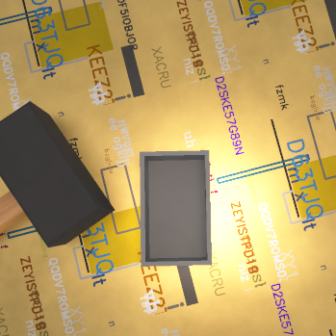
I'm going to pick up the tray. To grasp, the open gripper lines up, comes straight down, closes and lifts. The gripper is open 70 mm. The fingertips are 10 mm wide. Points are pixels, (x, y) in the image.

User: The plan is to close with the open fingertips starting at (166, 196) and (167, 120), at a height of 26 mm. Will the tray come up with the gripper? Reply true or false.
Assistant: true
